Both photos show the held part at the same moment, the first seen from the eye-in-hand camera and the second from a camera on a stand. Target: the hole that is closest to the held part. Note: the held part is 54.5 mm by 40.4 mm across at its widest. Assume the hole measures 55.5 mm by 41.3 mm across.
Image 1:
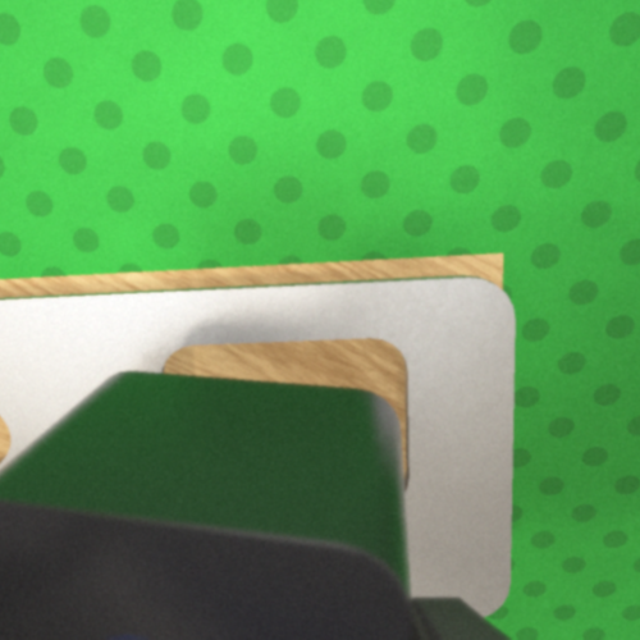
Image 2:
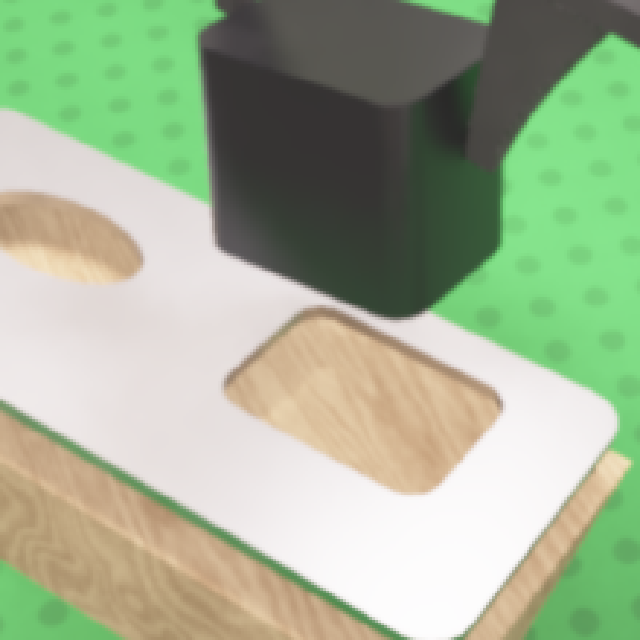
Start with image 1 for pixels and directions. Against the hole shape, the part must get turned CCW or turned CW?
CCW
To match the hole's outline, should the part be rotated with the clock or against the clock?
against
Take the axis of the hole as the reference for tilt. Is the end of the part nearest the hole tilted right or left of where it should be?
right
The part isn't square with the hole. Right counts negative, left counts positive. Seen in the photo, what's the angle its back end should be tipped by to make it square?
-8°
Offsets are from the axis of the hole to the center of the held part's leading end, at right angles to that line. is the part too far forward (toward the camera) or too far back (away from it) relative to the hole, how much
too far forward, 3.6 mm
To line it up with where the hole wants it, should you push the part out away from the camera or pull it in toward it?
Push out
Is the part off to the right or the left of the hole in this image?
The left
